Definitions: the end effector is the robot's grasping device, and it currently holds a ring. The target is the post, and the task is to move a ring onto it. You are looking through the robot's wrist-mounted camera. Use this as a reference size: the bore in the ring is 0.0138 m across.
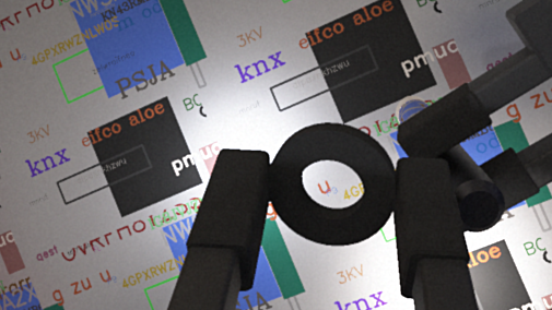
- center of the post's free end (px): (479, 209)
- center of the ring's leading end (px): (333, 180)
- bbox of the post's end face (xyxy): [459, 190, 498, 228]
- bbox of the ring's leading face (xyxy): [272, 122, 397, 233]
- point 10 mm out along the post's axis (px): (492, 229)
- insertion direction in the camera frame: [0.00, -0.16, 0.99]
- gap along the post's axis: 0.006 m
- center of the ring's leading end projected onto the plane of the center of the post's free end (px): (334, 170)
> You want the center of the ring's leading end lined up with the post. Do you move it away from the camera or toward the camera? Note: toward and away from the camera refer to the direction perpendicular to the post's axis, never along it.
away
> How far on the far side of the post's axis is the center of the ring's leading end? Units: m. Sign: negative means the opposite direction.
-0.020
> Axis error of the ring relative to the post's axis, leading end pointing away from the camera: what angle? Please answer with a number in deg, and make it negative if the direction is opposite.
-6.3
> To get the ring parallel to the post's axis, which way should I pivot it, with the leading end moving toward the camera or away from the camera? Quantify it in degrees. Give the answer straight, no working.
away, 6.3 deg
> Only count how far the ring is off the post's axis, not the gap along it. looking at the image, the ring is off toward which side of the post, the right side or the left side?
the left side
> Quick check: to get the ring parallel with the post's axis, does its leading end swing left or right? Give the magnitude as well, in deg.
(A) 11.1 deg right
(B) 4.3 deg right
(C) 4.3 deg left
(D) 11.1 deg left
D
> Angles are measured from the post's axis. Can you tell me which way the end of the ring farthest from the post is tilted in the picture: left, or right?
Left
